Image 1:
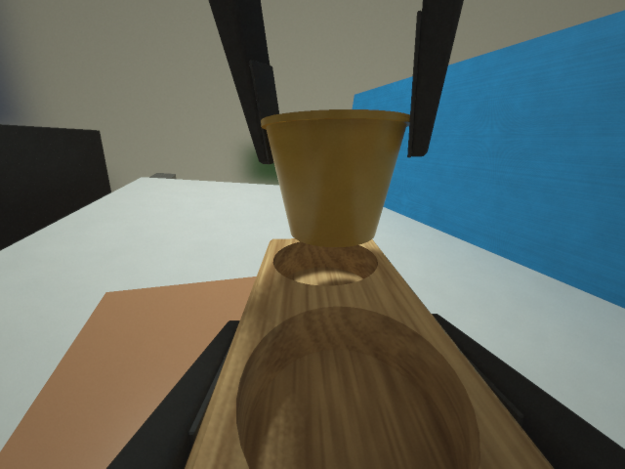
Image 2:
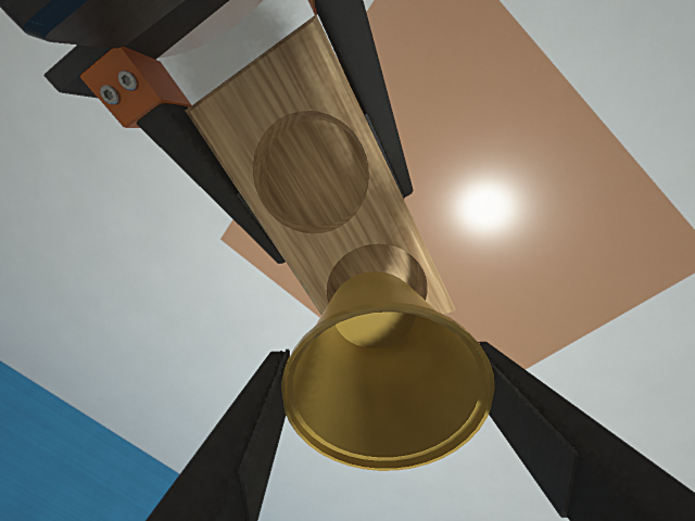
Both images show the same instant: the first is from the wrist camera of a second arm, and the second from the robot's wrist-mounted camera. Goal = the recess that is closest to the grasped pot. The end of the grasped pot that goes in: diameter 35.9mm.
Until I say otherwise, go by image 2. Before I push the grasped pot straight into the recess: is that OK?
Yes. It's lined up and straight, so push it straight in.
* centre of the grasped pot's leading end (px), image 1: (332, 230)
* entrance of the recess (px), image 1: (324, 257)
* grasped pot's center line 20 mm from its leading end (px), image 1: (333, 183)
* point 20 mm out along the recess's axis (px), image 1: (325, 213)
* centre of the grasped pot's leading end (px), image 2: (374, 312)
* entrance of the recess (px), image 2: (376, 292)
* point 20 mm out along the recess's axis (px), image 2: (381, 316)
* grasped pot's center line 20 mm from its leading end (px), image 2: (378, 343)
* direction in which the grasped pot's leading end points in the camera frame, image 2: [0.02, -0.33, 0.94]
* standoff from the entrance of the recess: 12 mm
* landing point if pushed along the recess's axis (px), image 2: (372, 298)
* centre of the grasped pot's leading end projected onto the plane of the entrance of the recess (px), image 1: (331, 255)
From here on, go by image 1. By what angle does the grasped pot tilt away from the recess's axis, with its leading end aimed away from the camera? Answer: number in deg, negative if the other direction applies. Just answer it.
0
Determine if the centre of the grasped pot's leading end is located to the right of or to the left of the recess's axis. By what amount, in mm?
3 mm right
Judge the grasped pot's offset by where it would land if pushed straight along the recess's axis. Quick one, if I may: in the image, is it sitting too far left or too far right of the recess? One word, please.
right
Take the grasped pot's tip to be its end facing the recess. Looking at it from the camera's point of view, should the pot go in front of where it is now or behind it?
front
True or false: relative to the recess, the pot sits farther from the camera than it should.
True
